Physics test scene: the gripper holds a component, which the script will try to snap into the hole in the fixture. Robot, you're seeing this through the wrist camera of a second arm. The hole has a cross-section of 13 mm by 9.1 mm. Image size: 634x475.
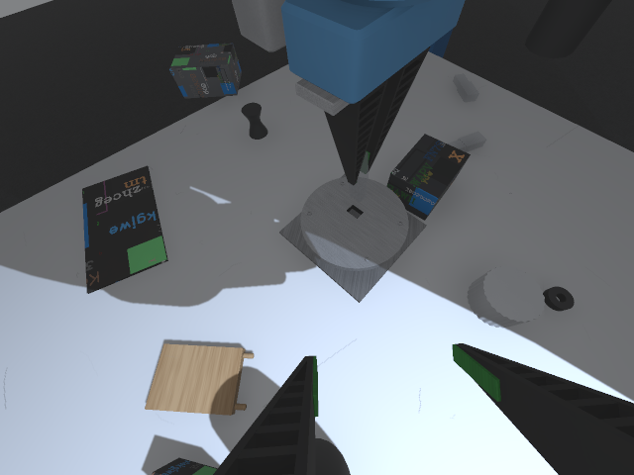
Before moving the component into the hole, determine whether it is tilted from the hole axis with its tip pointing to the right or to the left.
Right

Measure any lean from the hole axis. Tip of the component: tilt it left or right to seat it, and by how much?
Left by 9°

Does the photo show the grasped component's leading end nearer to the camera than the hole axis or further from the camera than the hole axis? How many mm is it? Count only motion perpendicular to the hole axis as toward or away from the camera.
1.2 mm further

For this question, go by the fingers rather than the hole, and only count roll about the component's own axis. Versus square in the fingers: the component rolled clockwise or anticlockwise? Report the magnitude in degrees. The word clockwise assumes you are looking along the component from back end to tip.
0°

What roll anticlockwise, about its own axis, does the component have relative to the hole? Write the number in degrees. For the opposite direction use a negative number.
0

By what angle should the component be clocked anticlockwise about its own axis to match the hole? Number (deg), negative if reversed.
0

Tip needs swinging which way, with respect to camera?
Away from the camera.

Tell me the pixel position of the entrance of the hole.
[354, 211]

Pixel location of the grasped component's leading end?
[358, 196]

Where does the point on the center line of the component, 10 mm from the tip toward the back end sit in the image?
[357, 188]

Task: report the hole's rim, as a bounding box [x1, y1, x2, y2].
[346, 204, 363, 218]

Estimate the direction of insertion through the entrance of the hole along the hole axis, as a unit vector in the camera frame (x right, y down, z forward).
[0.05, 0.46, 0.89]

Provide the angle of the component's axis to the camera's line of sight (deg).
45

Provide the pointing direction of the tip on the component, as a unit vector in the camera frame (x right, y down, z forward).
[0.17, 0.58, 0.79]

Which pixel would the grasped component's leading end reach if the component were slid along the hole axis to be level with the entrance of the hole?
[356, 210]

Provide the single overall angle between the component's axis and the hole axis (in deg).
11
